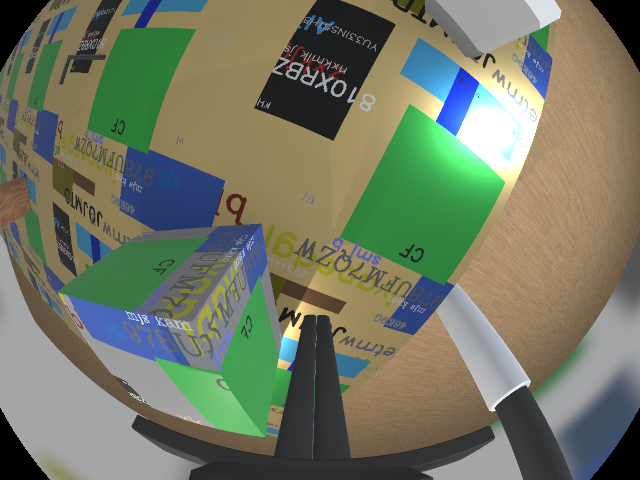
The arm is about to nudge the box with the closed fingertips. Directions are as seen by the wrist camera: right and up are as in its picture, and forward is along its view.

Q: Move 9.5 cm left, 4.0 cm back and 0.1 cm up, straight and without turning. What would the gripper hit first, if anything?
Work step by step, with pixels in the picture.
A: Path of the gripper's tip: [316, 318] to [118, 322]
Height above the table: 3.0 cm to 6.8 cm
After 2.2 cm, a finger hits the box at [233, 395].
Answer: The box

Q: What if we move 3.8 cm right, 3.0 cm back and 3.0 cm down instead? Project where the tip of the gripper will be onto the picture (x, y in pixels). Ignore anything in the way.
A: [399, 394]

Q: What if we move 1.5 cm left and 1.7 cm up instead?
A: [287, 287]

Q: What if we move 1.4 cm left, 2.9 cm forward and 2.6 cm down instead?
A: [296, 339]

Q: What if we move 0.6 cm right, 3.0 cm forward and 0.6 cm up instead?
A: [326, 294]

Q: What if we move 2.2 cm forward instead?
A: [317, 306]
